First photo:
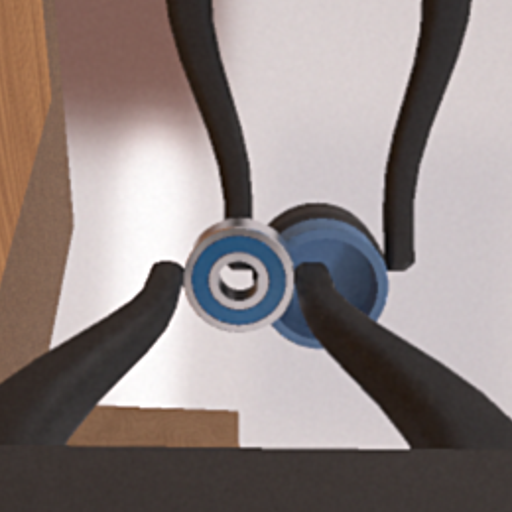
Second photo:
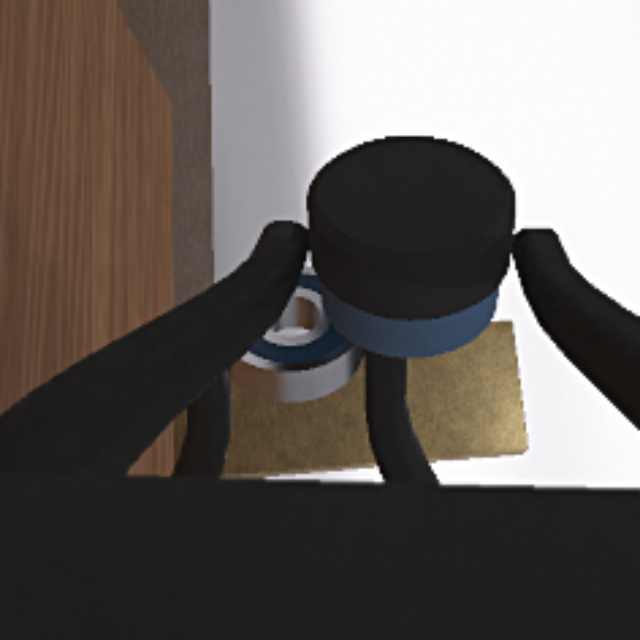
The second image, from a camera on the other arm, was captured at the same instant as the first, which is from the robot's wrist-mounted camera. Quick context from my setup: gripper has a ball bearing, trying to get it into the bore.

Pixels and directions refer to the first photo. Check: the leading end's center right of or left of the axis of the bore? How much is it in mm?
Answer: 19.3 mm left

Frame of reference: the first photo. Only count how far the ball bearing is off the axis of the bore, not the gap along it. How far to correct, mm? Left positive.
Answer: -19.3 mm

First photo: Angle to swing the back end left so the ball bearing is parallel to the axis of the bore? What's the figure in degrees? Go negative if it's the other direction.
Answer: -2

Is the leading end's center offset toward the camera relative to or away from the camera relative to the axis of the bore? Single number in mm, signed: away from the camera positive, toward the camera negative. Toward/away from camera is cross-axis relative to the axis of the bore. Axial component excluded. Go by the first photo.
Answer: -9.7

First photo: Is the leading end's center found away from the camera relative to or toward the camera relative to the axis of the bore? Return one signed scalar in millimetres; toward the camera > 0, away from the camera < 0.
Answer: +9.7
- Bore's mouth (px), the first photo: [324, 290]
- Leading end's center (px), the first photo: [239, 270]
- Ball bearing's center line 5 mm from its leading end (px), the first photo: [239, 276]
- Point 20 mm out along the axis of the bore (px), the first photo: [334, 320]
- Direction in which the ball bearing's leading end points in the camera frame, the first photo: [0.04, -0.32, 0.95]
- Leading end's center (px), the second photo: [292, 315]
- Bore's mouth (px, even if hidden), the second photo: [409, 294]
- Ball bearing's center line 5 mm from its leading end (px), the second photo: [292, 334]
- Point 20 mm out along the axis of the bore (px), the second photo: [407, 368]
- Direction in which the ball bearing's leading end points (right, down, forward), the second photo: [0.05, -0.75, -0.66]
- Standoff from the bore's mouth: 0.9 mm
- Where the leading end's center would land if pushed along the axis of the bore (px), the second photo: [291, 312]
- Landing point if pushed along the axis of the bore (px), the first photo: [239, 269]

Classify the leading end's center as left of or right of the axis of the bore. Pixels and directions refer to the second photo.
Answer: Left
